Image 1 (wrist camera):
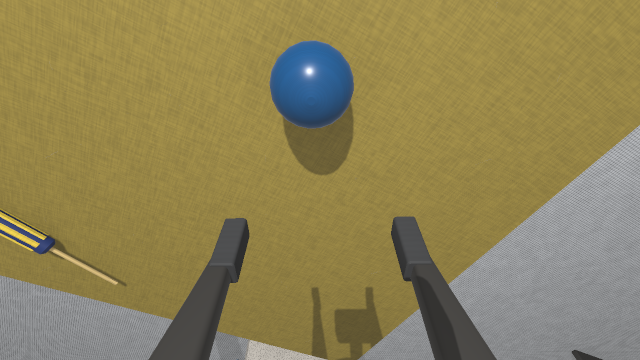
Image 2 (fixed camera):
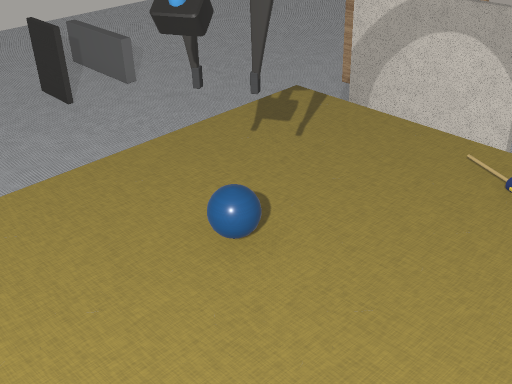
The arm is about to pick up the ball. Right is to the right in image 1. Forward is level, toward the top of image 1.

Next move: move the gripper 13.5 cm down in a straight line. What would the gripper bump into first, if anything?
The ball
